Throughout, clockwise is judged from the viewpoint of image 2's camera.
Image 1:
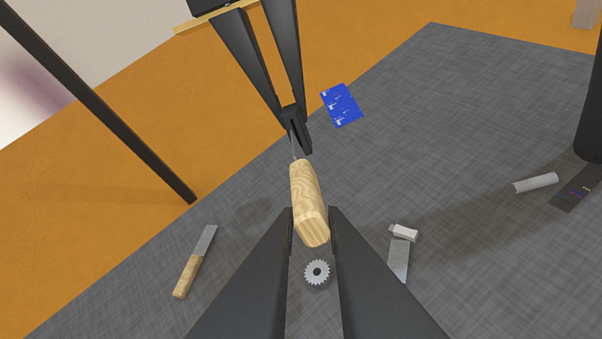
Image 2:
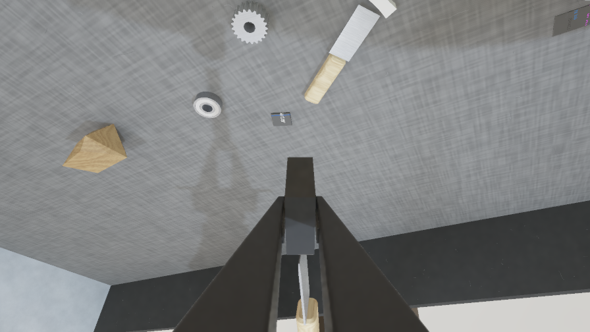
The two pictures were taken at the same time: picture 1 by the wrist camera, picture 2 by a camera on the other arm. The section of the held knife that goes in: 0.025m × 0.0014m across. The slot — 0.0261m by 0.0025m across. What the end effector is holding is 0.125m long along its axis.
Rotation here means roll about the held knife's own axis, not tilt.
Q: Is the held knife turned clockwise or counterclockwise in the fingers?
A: clockwise
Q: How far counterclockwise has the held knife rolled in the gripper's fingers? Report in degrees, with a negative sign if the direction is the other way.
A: -25.0
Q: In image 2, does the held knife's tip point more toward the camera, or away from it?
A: toward
